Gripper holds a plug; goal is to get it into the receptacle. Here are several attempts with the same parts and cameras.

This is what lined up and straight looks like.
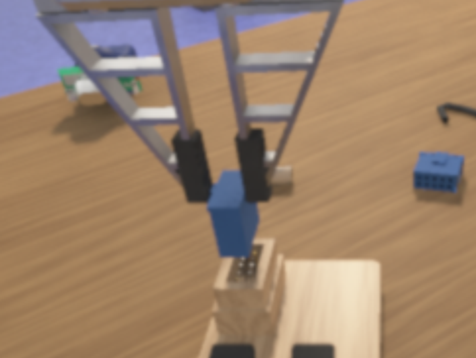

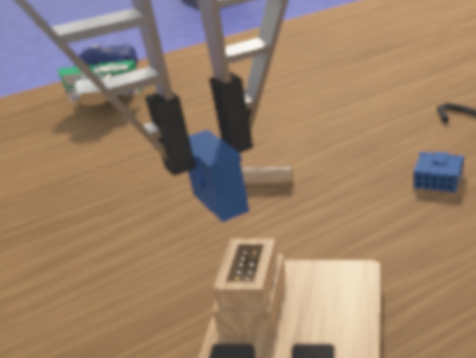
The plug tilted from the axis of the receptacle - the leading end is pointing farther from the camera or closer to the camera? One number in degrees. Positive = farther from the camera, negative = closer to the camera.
0
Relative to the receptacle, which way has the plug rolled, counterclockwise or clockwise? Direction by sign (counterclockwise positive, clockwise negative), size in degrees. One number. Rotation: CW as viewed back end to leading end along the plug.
39
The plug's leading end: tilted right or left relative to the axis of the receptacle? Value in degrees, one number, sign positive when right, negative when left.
0
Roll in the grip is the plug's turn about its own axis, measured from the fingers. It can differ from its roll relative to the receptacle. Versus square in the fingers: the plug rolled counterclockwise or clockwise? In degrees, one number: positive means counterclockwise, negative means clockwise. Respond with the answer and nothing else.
1
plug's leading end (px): (220, 203)

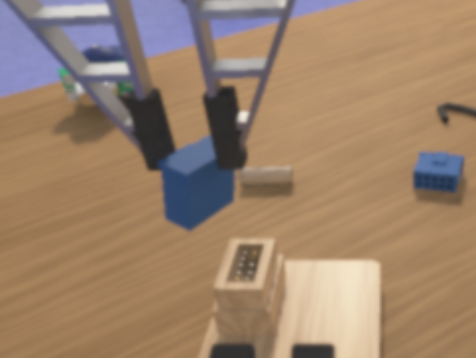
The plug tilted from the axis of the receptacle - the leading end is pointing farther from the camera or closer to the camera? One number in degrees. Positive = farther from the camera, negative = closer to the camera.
3
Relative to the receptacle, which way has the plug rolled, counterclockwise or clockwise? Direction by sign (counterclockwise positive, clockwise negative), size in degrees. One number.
-25
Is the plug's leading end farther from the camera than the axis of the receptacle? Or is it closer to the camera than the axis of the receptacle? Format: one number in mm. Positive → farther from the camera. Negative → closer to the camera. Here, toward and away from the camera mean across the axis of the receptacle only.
-5.0
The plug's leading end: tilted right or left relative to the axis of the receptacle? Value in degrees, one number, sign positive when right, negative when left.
-10
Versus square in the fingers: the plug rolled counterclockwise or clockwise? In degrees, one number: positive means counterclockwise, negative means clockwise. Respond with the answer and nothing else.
-25
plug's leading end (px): (200, 210)

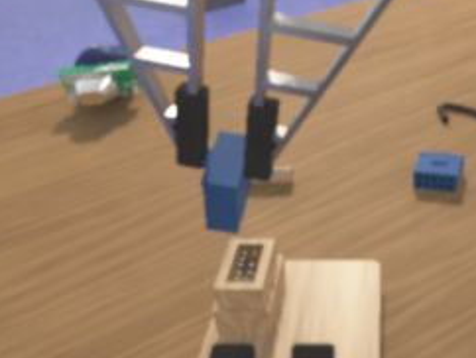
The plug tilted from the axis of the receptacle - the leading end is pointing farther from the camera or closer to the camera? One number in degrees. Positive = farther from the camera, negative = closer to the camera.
14
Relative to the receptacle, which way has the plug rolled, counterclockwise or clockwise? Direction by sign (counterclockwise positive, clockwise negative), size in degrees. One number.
-1
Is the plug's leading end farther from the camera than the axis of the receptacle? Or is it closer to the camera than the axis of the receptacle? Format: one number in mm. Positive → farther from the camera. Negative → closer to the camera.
-6.6
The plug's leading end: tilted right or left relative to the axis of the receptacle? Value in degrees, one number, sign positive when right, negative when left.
-7
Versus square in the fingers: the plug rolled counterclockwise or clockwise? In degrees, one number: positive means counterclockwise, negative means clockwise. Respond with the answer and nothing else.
1
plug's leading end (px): (229, 207)

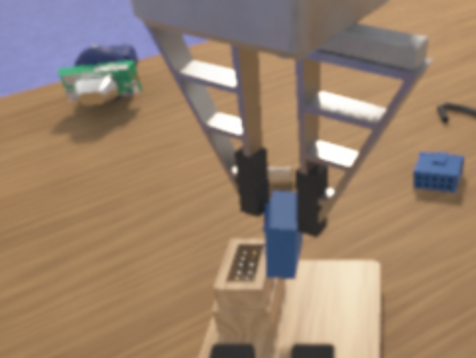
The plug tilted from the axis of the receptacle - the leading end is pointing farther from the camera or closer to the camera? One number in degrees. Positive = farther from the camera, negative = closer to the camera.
-1
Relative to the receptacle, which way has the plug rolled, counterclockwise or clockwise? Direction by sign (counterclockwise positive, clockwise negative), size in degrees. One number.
1
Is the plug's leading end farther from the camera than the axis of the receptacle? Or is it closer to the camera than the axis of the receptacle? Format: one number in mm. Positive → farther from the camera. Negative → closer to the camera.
-7.9
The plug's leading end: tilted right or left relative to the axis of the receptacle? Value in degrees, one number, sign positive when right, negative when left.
-6
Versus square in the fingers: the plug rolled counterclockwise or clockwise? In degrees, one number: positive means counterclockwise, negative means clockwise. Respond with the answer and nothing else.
24
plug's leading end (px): (284, 260)

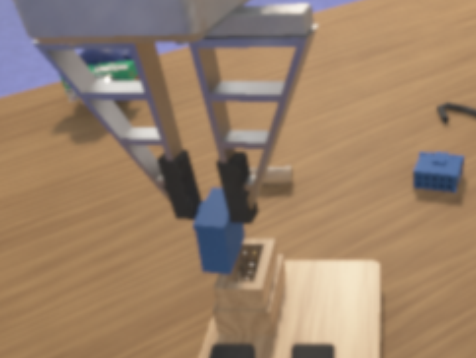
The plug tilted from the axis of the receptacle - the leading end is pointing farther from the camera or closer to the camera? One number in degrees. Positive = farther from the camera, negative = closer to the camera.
1
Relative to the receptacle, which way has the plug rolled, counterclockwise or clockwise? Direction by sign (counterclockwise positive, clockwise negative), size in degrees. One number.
-2
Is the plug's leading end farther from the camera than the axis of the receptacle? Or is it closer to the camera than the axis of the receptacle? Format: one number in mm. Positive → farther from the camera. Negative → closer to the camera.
3.1
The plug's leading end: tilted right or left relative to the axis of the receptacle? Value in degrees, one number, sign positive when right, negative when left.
-4
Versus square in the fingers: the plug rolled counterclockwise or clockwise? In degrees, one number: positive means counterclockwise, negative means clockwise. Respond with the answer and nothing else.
8
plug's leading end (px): (224, 254)

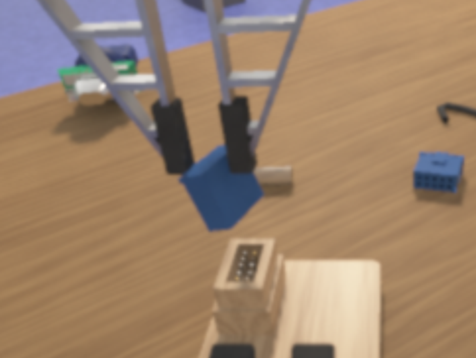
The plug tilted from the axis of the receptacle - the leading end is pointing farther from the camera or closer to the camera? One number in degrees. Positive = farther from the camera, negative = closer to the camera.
-12
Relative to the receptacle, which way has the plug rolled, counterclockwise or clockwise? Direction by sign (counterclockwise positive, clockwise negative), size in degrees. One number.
-20
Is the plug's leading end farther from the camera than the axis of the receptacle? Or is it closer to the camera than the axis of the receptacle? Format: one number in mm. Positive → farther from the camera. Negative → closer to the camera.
2.3
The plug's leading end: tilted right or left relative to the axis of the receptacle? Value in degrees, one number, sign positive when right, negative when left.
15
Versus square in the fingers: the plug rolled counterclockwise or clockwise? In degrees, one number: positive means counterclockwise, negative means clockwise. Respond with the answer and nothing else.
-21
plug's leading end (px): (237, 213)

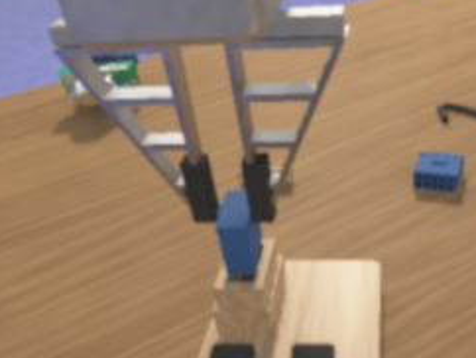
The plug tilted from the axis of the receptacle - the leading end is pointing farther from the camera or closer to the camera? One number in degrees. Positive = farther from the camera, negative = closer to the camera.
0
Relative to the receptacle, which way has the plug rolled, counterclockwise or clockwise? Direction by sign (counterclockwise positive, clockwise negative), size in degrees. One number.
3
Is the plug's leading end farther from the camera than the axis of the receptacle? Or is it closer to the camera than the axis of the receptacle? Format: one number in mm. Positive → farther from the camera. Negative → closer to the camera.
2.2
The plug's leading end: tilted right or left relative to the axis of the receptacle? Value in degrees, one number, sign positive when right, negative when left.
0
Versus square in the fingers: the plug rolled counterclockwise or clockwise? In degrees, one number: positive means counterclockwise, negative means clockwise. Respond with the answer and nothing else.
3
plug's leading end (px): (245, 255)
